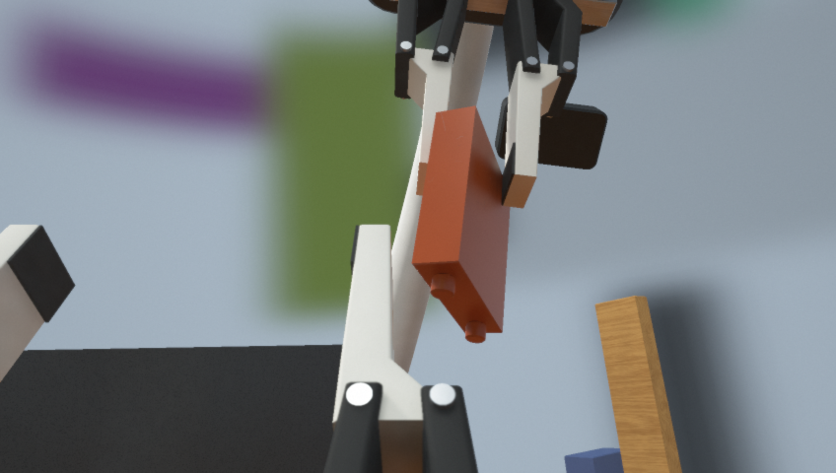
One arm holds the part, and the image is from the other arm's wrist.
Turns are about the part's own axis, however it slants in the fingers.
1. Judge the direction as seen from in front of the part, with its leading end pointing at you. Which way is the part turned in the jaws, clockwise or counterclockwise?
Counterclockwise
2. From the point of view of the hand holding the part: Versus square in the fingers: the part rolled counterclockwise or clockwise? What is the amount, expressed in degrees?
Clockwise, 24 degrees
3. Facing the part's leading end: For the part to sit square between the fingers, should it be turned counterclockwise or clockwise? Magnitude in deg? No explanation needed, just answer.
Clockwise, 24 degrees
